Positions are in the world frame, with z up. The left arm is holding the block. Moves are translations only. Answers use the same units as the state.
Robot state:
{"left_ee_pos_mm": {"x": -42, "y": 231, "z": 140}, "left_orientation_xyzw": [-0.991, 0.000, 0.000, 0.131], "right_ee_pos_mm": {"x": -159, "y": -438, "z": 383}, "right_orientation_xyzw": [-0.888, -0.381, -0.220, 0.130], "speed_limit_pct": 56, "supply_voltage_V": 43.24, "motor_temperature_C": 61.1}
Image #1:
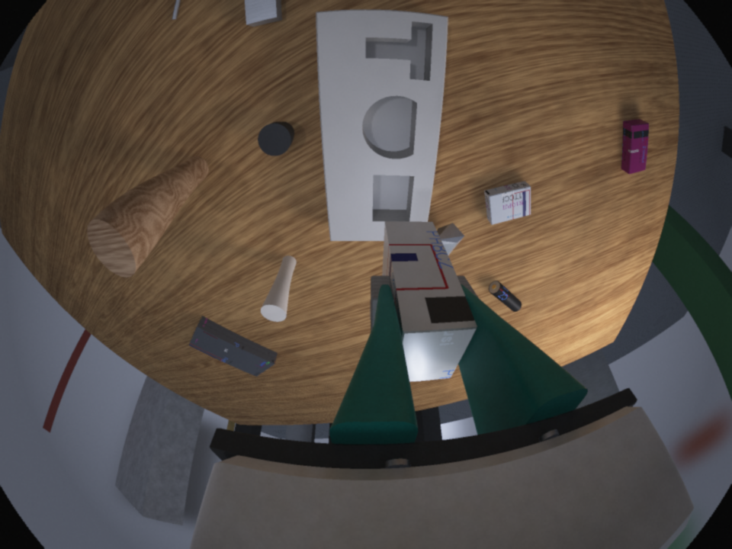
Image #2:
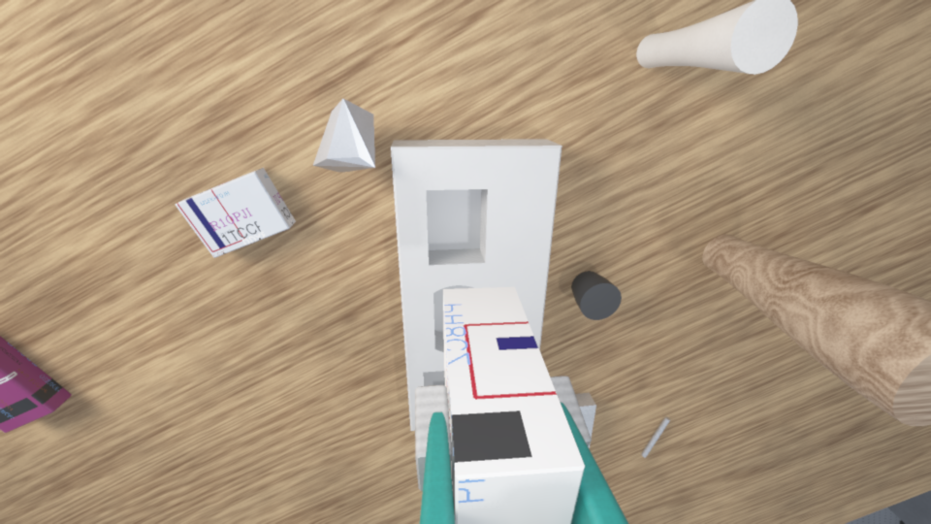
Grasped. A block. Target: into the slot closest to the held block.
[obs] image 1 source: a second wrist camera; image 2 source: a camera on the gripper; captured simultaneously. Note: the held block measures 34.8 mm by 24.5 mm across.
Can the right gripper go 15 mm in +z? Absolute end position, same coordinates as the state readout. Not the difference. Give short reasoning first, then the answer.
Now at {"x": -159, "y": -438, "z": 383}
Move by {"x": 0, "y": 0, "z": 15}
x: -159 + 0 = -159
y: -438 + 0 = -438
z: 383 + 15 = 398
Answer: {"x": -159, "y": -438, "z": 398}
